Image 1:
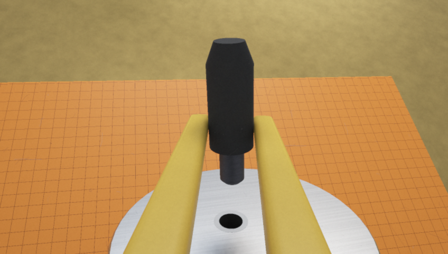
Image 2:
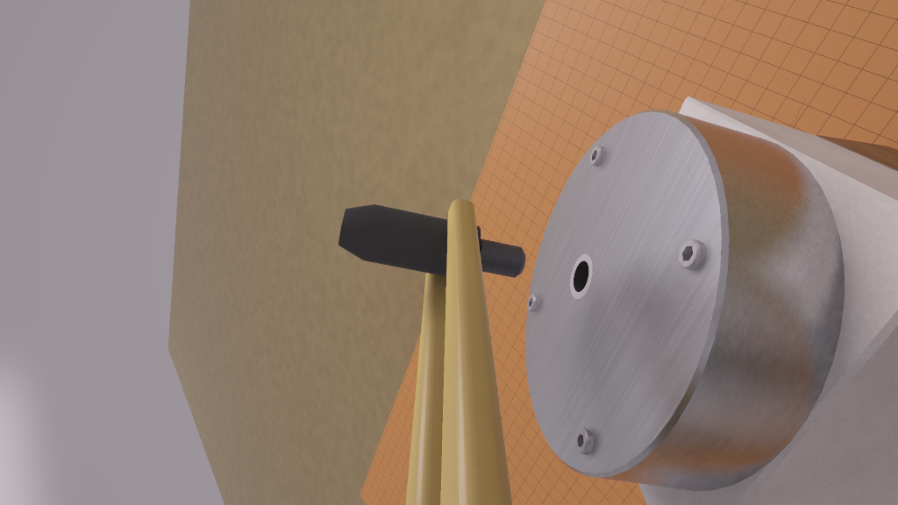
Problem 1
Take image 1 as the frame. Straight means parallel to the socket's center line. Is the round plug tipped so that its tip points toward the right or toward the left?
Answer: Its tip points toward the right.

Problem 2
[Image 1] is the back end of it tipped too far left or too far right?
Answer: left
